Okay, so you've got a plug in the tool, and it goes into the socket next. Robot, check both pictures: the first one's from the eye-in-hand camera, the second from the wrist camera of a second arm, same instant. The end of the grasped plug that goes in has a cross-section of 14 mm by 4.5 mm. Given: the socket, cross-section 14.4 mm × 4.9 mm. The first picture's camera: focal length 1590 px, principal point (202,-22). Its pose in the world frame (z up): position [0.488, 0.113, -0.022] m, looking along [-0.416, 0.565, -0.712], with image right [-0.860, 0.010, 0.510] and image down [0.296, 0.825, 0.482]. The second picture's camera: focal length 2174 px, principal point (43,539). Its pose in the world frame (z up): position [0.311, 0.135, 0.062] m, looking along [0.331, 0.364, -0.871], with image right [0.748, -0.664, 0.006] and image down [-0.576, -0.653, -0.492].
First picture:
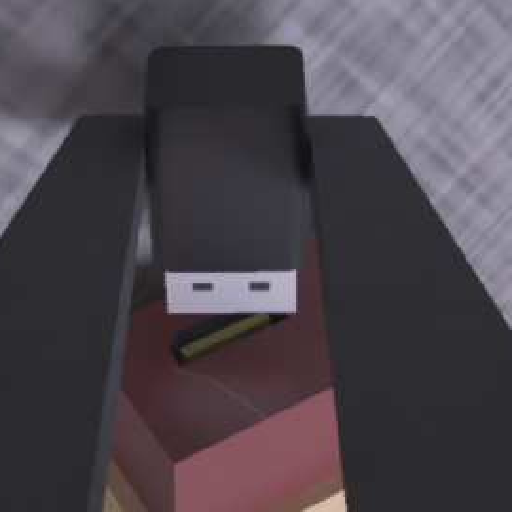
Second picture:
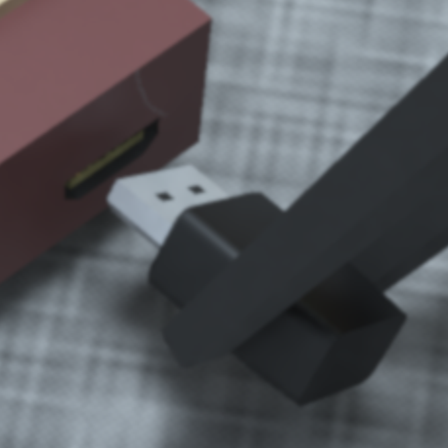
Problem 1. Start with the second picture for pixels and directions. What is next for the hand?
Twist the plug 32° counterclockwise, as seen from its tail end. Shift the plug 1.0 mm away from the camera. Then push it straight in.
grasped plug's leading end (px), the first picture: (231,298)
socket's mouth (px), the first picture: (225,328)
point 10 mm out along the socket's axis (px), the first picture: (225,264)
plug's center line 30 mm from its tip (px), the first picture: (225,88)
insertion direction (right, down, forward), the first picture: [0.01, 0.82, 0.57]
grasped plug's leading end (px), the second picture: (144,187)
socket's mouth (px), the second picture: (111,163)
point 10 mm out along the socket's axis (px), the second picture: (172,216)
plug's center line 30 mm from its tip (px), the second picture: (342,350)
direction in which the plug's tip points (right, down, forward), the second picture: [-0.68, -0.64, 0.36]
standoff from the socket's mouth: 5.6 mm
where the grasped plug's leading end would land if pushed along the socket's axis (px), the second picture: (110,157)
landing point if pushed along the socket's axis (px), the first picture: (231,334)
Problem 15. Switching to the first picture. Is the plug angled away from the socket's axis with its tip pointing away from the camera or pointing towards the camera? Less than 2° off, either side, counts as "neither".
neither
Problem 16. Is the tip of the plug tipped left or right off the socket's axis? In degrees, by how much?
right, 1°
